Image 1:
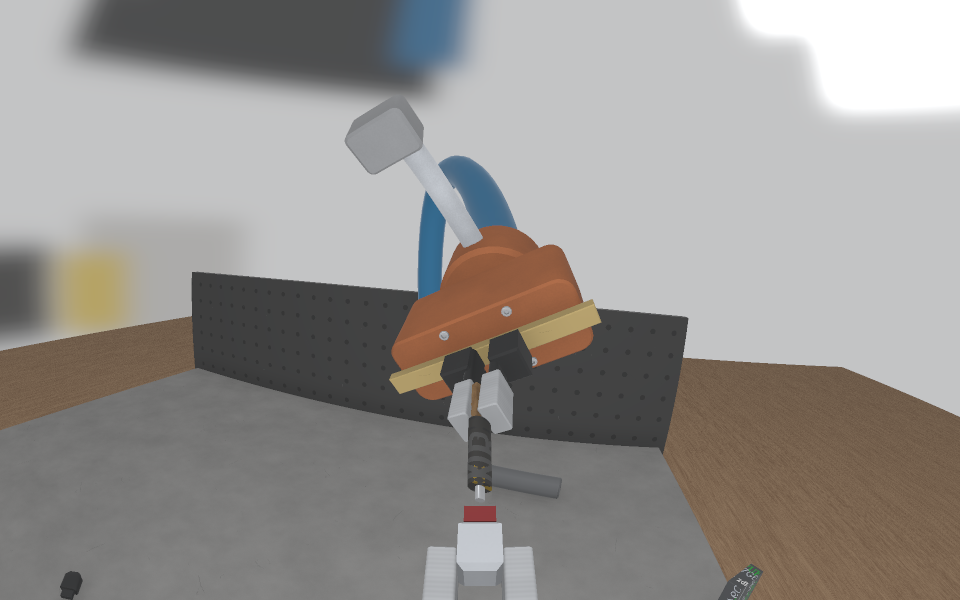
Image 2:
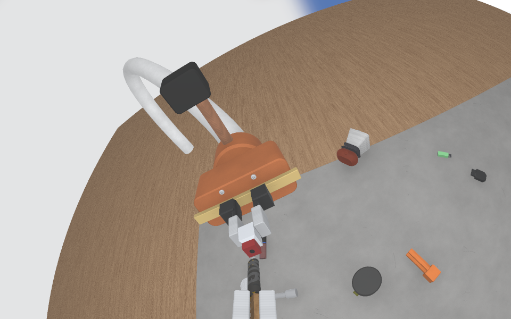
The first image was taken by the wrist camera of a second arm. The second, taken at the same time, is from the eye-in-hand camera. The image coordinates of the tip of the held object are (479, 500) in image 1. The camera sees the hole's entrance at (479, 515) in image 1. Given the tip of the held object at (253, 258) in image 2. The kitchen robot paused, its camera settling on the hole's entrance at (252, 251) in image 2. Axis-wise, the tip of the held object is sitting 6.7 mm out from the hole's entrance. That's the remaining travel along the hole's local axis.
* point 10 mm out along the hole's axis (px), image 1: (479, 492)
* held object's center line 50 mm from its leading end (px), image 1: (479, 393)
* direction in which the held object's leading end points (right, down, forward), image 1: [0.00, 0.56, -0.83]
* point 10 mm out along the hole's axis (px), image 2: (253, 262)
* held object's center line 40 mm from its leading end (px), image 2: (254, 304)
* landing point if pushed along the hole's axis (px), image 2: (252, 251)
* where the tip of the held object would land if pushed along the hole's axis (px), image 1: (479, 515)
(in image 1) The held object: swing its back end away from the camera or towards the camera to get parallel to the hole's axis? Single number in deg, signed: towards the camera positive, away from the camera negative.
-11.4
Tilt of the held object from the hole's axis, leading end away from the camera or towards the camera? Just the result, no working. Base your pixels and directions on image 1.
away
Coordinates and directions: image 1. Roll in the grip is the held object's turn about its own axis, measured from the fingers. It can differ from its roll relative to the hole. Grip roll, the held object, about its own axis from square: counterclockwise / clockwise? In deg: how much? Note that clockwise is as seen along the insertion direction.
Can't tell exactly from this view: somewhere between 36.0° clockwise and 0.0°. I'd look again from closer, or from another side.
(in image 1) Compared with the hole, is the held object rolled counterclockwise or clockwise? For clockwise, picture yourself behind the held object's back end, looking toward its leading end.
clockwise
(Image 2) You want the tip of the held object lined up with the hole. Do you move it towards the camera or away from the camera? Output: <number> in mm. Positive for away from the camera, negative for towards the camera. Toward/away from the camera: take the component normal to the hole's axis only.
0.0
